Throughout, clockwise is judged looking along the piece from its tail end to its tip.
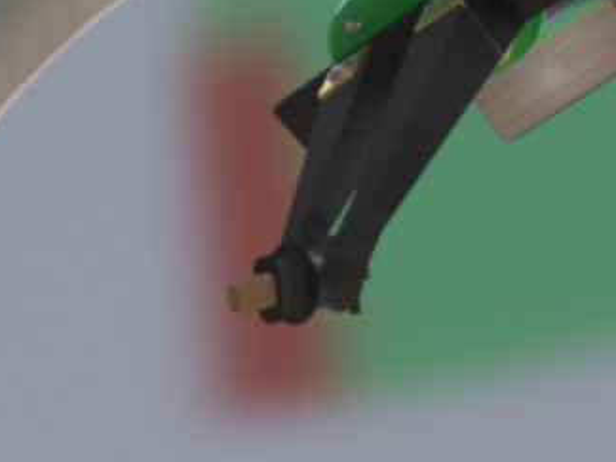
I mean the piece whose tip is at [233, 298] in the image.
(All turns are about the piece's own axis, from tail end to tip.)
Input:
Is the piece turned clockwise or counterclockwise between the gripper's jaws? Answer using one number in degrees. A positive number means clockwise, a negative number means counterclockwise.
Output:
-13
